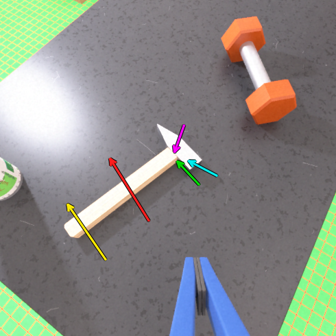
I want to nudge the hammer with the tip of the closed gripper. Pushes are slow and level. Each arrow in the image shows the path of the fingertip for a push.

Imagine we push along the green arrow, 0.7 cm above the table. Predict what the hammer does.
It slides along with almost no turn.
